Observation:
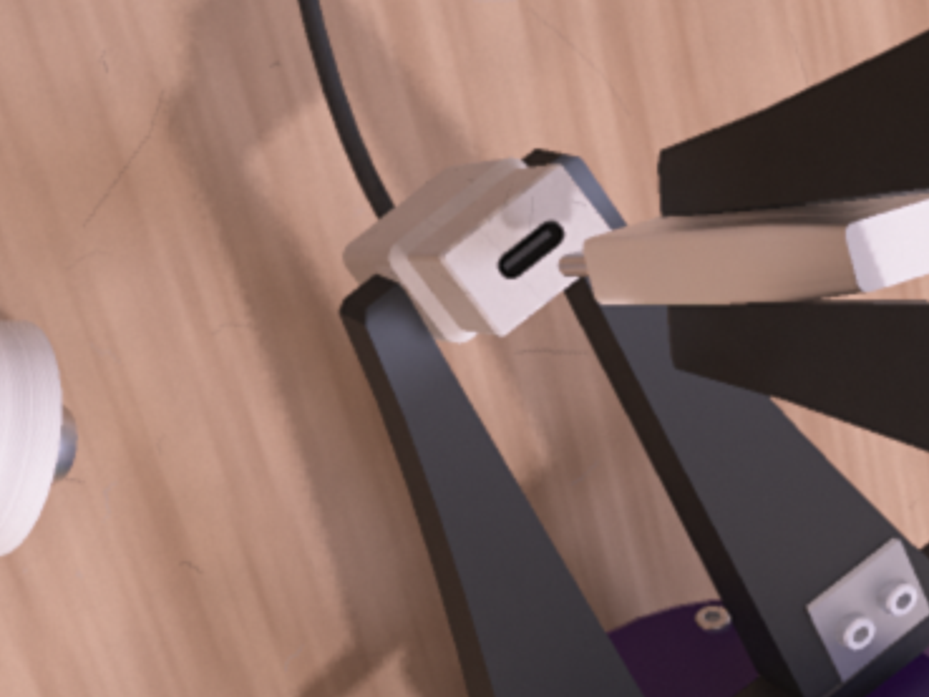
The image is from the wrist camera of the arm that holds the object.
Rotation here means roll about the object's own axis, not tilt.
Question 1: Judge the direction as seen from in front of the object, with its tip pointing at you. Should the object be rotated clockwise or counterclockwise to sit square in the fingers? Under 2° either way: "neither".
counterclockwise
